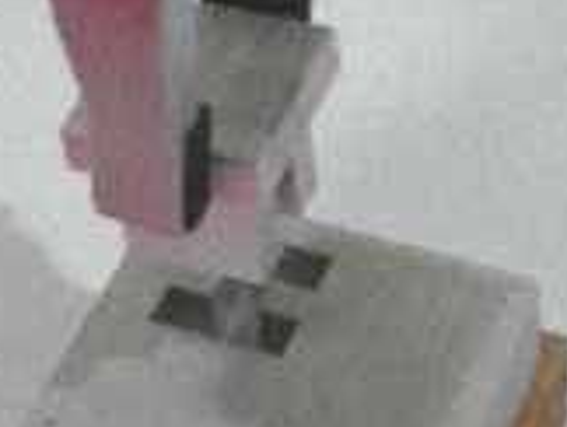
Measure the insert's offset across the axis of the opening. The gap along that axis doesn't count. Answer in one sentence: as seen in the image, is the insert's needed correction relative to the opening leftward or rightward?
Its needed correction is rightward.

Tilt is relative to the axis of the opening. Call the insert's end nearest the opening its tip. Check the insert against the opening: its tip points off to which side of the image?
Right

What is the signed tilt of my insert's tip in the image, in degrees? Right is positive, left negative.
4°

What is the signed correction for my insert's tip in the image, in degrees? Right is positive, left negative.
-4°
